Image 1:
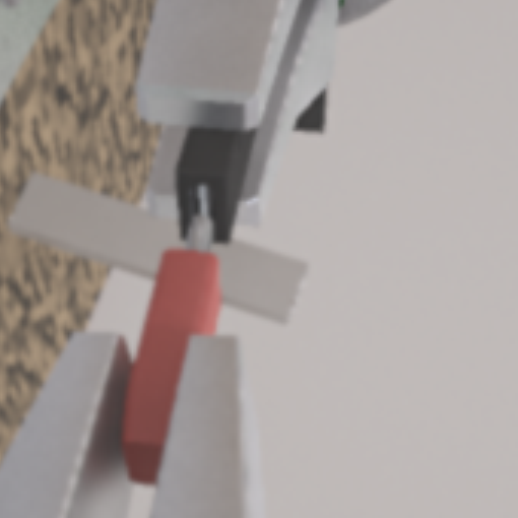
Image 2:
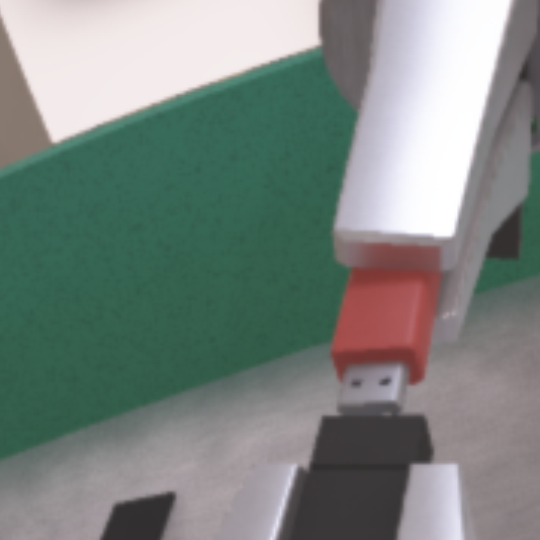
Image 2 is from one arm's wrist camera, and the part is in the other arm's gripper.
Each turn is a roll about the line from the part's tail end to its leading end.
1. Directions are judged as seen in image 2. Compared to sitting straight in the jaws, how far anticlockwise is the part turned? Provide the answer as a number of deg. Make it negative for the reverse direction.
7.7
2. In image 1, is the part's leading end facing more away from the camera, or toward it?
away
